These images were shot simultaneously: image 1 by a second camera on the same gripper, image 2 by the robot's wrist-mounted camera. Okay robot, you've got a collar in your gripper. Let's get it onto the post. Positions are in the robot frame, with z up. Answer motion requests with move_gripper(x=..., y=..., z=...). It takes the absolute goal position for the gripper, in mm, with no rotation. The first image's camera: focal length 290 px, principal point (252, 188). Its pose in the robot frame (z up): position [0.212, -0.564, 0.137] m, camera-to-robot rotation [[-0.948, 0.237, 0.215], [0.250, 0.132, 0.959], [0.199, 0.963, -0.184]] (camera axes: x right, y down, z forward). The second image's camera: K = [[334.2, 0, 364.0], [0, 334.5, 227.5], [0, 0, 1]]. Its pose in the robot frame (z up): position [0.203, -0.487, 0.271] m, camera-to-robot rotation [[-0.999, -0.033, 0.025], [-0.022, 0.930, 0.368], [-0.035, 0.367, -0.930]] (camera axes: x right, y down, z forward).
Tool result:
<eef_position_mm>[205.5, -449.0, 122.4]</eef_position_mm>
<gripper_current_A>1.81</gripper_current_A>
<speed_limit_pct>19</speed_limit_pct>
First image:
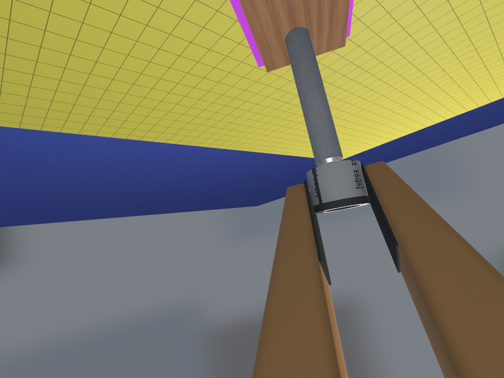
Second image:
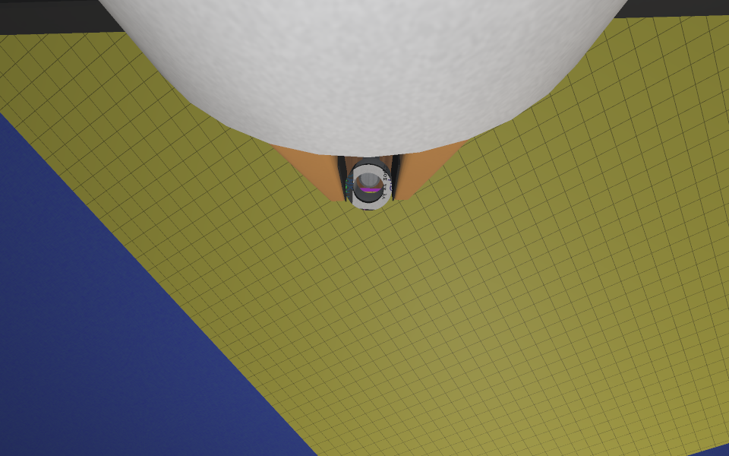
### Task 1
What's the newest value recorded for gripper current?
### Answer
1.81 A
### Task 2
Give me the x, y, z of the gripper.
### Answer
[205.5, -449.0, 122.4]
